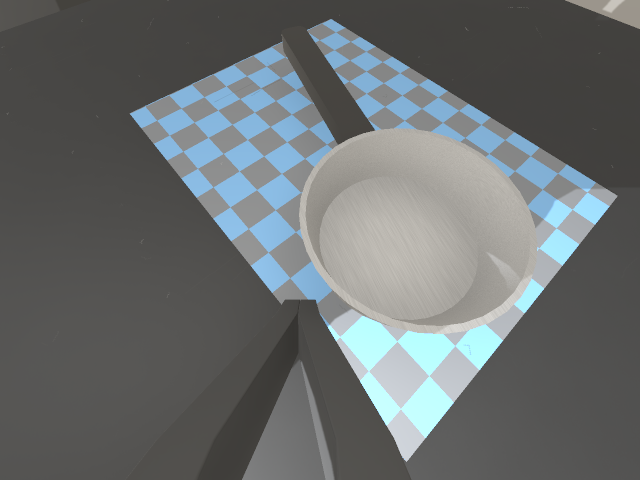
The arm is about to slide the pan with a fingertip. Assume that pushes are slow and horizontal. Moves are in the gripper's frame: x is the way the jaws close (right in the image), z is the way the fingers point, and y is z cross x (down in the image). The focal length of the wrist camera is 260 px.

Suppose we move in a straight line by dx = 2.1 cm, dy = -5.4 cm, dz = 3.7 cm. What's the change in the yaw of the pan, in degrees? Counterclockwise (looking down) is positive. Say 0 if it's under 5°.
-21

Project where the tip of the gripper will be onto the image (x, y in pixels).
(334, 216)

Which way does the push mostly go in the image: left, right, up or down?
up

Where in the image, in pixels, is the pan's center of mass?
(391, 214)

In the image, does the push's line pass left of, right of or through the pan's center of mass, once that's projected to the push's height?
Left of it
